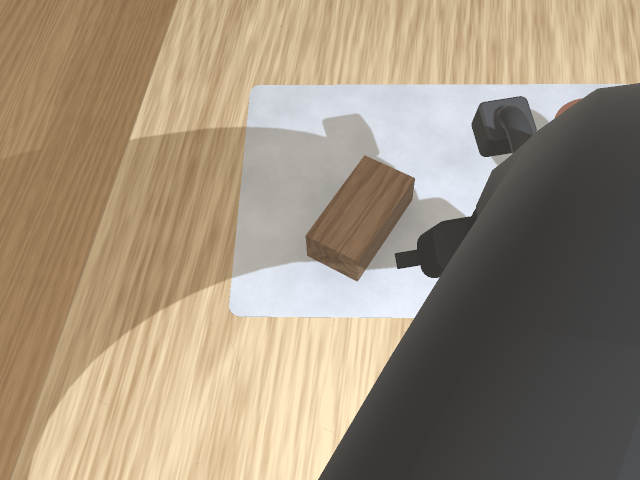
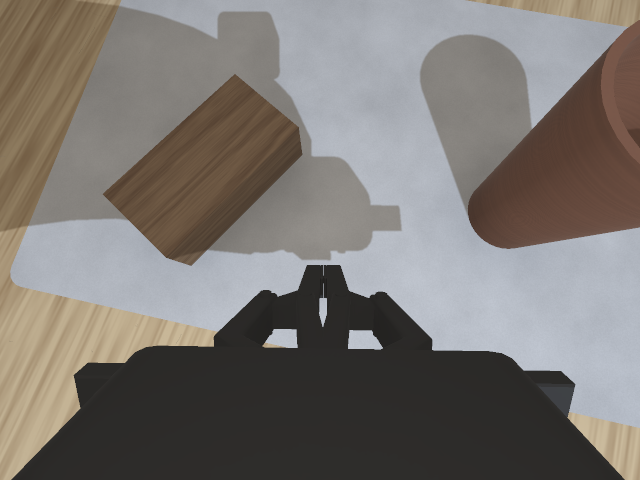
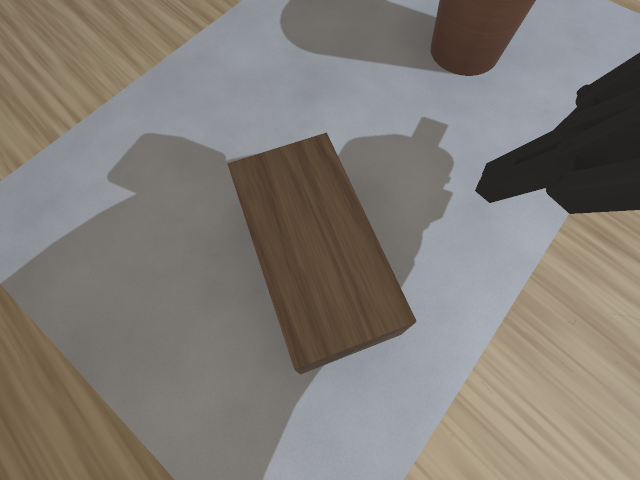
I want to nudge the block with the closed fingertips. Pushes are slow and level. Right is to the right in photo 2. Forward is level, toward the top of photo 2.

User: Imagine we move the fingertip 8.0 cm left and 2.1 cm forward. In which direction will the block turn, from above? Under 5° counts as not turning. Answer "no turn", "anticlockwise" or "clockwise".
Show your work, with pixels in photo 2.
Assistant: The push goes from [323, 274] to [170, 234].
In photo 2, it goes mostly left.
The center of mass is at [212, 172]. Projected to the push's height, it's at [207, 166].
The push's line passes below the center of mass.
Pushing left, below the center of mass, turns it clockwise.
Answer: clockwise

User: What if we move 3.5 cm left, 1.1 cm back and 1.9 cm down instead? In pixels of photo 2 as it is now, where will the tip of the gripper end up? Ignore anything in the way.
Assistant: [261, 297]

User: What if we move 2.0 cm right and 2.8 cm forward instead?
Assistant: [361, 220]

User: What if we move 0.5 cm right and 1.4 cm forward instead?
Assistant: [332, 247]
